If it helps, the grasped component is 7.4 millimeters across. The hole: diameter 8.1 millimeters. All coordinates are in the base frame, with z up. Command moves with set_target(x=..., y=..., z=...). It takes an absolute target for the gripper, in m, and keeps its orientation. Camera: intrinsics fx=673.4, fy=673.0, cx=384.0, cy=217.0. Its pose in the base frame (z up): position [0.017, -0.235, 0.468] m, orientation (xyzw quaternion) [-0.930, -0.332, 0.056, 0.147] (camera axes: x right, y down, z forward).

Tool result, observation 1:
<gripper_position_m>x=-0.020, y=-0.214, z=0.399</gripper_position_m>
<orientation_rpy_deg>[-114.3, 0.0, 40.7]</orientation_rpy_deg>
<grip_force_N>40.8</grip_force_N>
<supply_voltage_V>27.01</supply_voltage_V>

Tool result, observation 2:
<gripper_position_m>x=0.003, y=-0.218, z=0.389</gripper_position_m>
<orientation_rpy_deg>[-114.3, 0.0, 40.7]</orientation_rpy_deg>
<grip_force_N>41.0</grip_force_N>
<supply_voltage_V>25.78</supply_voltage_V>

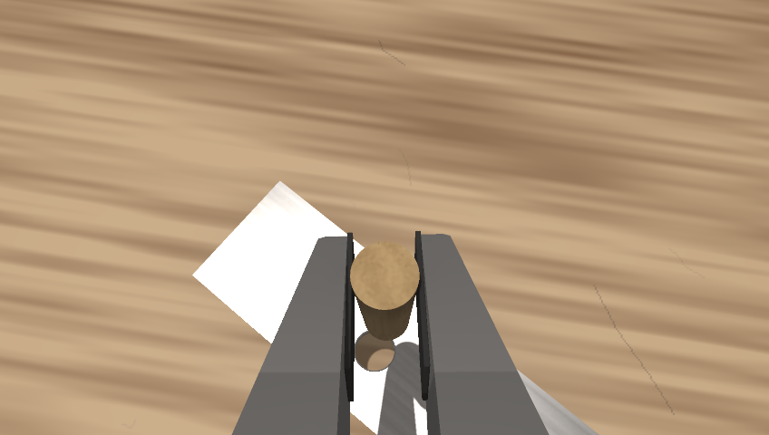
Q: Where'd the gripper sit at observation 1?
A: x=-0.020, y=-0.214, z=0.399
